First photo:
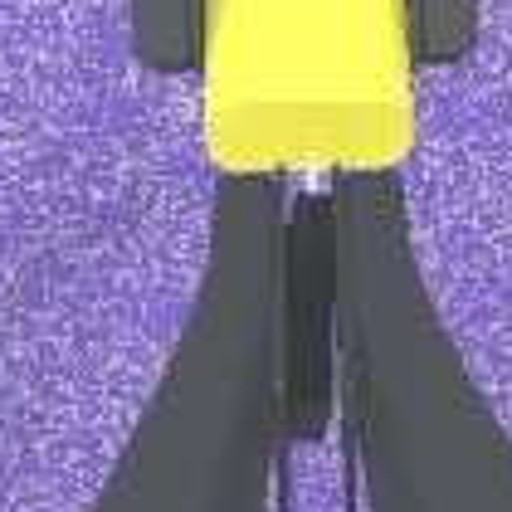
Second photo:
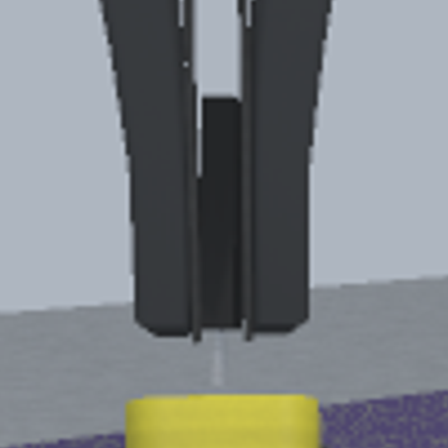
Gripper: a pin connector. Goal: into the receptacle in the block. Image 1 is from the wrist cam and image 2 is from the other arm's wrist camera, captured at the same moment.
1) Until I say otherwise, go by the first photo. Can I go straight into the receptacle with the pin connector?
No. Swing the pin connector's tail end 11 deg to the far side, pivoting on its tip. Turn it 10 deg counterclockwise, as seen from its tail end. Move the pin connector 1 mm right and 1 mm to the near side. Then guide it straight in.
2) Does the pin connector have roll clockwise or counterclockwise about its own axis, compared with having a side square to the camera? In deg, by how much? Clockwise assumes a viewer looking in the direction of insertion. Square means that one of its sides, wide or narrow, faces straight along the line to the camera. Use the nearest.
Unclear from this view: somewhere between 20 deg clockwise and 45 deg counterclockwise. I'd look again from closer, or from another side.
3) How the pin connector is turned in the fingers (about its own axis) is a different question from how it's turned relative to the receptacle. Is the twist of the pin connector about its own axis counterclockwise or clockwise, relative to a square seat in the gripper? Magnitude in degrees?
Can't tell exactly from this view: probably between 56 deg clockwise and 9 deg counterclockwise. I'd look again from closer, or from another side.
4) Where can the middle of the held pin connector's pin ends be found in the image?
(311, 162)
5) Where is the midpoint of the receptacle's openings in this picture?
(318, 134)
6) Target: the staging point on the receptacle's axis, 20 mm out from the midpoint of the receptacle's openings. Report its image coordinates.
(324, 327)
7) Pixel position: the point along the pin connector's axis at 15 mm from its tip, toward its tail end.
(310, 291)
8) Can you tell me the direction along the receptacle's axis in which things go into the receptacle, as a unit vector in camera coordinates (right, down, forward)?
[-0.03, -0.89, 0.46]
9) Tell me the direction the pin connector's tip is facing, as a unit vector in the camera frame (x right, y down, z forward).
[0.00, -0.79, 0.62]
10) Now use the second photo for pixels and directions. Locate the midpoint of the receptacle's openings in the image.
(213, 406)
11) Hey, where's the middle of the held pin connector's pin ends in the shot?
(219, 386)
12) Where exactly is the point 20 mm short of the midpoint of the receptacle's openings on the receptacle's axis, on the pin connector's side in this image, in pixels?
(209, 215)
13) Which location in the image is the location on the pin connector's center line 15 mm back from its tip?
(221, 239)
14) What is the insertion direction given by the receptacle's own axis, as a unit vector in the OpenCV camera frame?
[0.02, 0.99, -0.12]
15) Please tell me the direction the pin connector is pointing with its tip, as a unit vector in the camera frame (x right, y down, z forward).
[-0.01, 1.00, 0.07]
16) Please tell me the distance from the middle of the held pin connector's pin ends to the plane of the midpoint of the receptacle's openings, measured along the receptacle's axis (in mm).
2 mm
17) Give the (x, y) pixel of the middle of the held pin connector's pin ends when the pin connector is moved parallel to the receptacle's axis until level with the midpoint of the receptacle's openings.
(220, 408)
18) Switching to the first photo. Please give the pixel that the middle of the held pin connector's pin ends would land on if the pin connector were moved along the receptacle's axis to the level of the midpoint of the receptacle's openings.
(310, 141)
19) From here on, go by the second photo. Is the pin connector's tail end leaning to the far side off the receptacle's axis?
No
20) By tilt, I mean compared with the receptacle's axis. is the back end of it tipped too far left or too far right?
right
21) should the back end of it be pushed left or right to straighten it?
left
